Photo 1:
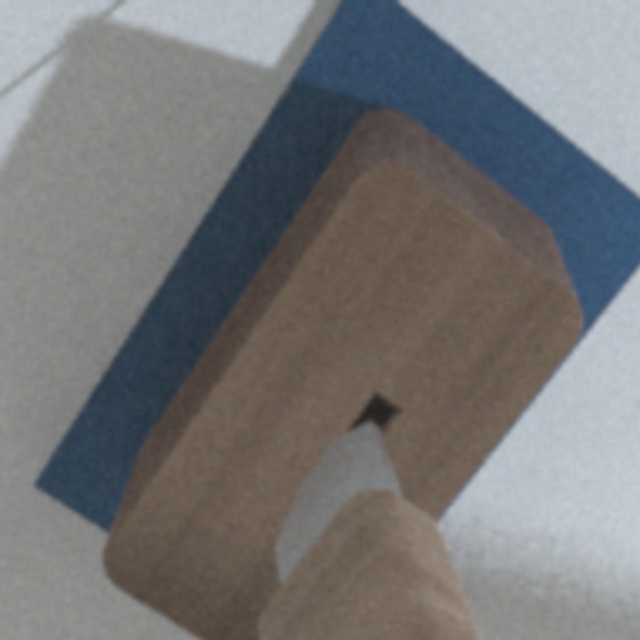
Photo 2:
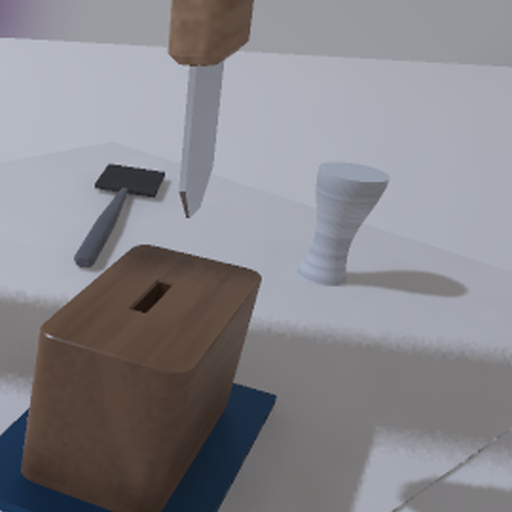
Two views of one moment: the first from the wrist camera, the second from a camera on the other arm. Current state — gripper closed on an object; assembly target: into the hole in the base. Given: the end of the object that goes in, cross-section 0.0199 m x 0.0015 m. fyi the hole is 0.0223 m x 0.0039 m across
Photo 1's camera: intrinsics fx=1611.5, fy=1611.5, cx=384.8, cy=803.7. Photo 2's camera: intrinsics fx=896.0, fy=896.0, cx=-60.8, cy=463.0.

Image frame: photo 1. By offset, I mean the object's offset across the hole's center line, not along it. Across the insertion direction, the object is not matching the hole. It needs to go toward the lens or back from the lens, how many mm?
Back from the lens, 9.0 mm.

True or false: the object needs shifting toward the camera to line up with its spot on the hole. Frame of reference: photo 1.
False

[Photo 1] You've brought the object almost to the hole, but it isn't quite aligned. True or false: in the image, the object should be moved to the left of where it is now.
False

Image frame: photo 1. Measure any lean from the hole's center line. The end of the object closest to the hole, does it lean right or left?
It leans left.

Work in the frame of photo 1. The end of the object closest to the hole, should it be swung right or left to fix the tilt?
It should be swung right.
